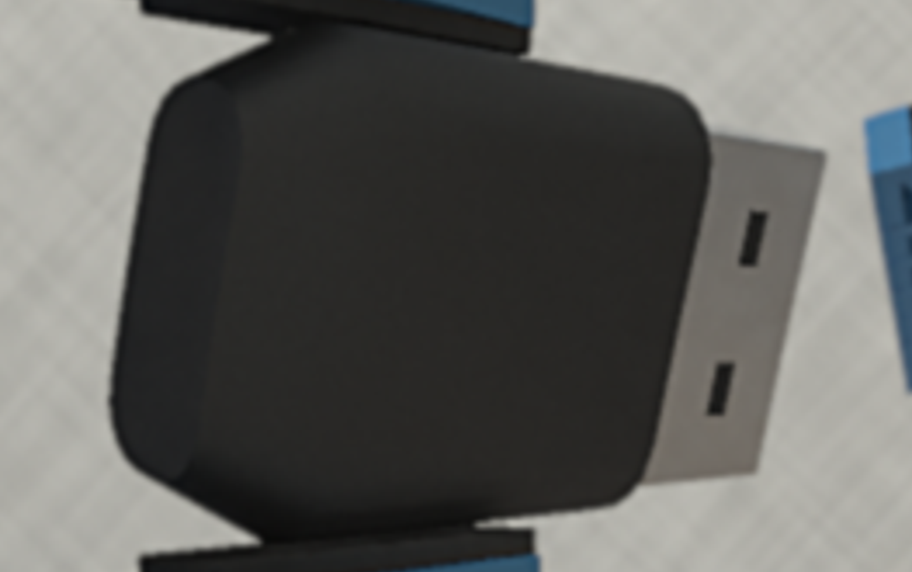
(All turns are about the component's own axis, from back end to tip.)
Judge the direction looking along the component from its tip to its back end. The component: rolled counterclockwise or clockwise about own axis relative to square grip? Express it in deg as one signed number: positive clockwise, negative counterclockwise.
-17

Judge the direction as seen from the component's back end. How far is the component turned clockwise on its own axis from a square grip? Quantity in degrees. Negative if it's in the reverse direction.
17

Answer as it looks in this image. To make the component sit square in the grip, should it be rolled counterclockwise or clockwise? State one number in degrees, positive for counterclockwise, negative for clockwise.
17

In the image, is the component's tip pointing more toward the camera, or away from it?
away

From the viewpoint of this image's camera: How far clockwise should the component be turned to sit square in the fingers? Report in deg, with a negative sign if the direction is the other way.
-17
